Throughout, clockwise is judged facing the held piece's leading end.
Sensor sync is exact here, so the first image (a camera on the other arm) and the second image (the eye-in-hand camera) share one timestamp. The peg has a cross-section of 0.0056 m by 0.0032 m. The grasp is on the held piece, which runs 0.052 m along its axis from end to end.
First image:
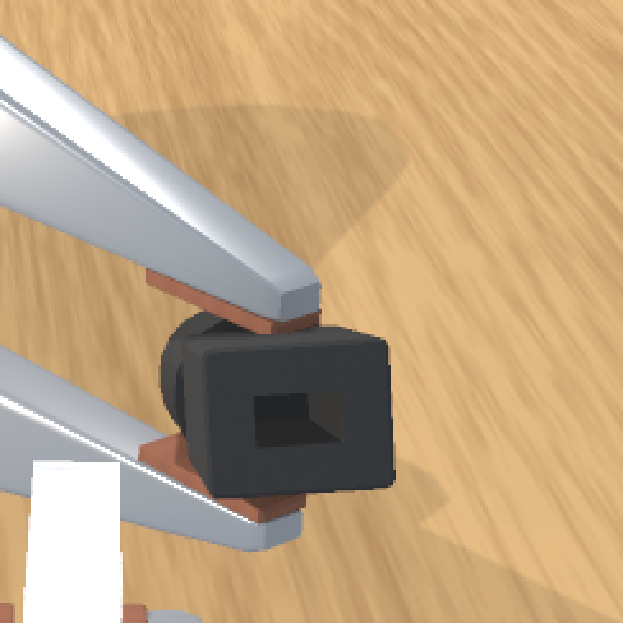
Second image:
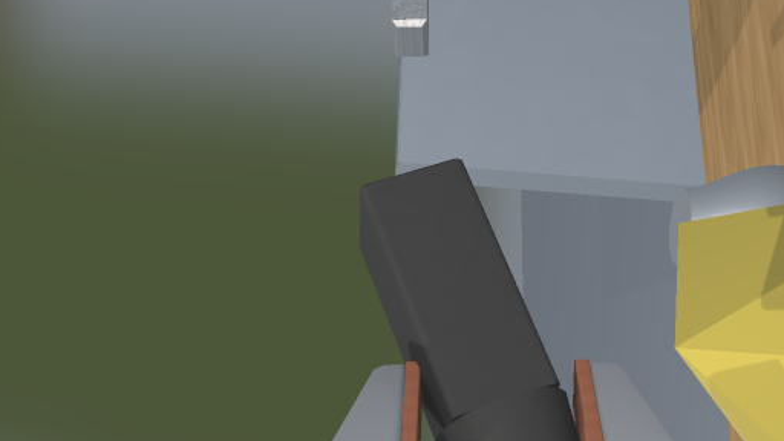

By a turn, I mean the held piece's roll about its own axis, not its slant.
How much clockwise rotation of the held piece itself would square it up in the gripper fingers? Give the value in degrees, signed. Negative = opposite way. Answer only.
5
